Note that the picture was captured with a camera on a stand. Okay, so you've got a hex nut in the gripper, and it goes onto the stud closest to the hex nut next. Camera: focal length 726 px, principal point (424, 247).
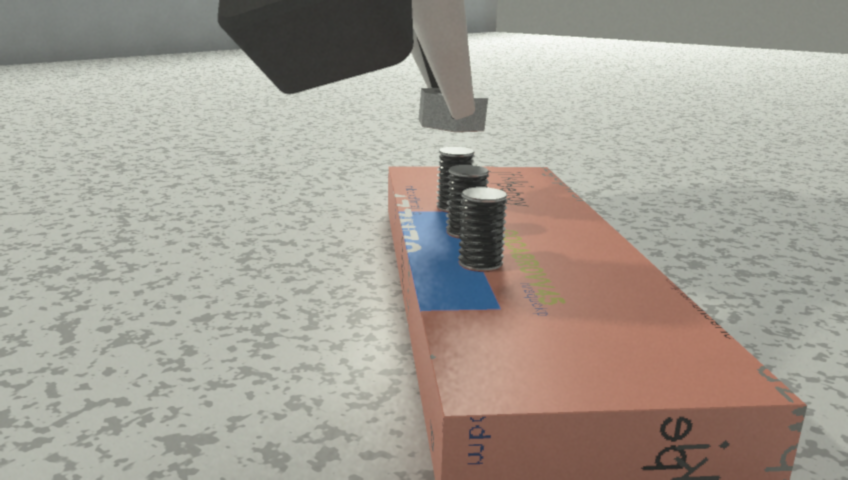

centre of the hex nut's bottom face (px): (450, 126)
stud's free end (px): (456, 150)
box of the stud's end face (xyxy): [438, 146, 474, 154]
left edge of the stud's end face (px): (438, 149)
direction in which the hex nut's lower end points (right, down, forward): [-0.09, 0.94, 0.32]
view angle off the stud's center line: 78°
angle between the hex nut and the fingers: 23°
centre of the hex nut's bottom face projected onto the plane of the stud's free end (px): (449, 153)
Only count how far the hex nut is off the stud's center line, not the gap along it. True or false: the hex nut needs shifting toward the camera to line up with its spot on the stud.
False
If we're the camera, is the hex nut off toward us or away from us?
toward us
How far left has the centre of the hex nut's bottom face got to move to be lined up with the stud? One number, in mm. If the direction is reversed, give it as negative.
-2
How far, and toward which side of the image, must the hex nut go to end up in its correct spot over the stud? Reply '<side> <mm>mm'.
right 2mm
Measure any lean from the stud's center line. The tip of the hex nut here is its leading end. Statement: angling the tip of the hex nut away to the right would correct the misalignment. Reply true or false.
true
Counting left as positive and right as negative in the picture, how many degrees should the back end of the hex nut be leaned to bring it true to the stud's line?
4°
